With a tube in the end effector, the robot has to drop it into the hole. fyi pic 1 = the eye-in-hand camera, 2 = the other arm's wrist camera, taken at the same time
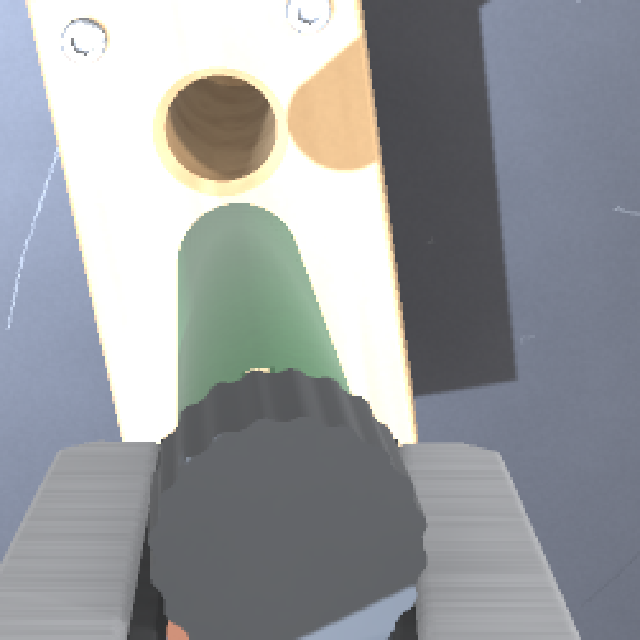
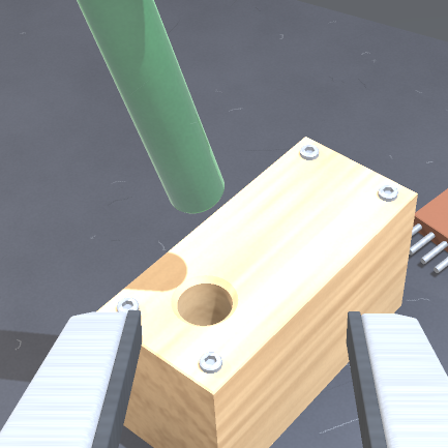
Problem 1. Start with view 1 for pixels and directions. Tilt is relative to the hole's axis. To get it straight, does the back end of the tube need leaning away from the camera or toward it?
Away from the camera
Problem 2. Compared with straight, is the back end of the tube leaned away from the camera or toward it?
Toward the camera
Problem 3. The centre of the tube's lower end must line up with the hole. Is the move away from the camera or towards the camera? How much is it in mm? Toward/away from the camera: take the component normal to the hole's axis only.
2.5 mm towards
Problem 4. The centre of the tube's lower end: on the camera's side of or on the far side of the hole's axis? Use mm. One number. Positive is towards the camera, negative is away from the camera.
-2.5
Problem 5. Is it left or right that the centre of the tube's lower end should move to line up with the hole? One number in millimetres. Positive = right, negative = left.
-3.5
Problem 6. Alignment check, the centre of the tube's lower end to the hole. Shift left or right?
left
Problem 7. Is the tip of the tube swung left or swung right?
It's swung left.
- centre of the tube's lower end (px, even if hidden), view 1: [238, 261]
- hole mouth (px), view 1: [220, 132]
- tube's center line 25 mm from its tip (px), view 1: [248, 316]
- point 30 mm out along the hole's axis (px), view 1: [206, 234]
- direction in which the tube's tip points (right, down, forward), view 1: [-0.08, -0.24, 0.97]
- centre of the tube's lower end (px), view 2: [198, 193]
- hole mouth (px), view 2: [204, 300]
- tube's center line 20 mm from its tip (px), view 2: [170, 127]
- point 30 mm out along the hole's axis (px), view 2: [196, 207]
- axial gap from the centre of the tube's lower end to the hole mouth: 29.8 mm
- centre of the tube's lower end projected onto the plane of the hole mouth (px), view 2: [205, 286]
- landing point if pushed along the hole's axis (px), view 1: [248, 157]
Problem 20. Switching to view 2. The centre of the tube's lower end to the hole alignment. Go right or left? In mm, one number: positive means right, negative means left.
-0.5
